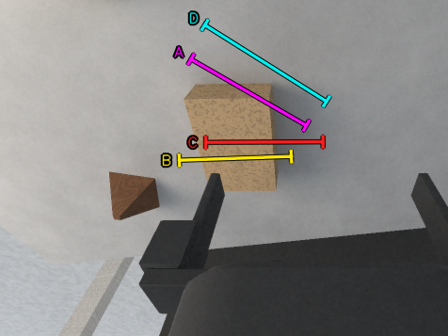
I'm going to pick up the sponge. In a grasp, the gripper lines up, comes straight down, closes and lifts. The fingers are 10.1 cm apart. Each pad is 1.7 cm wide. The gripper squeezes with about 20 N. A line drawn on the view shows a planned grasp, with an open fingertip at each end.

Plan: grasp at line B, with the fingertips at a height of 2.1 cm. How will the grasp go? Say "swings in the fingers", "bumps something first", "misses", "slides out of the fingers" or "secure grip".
secure grip
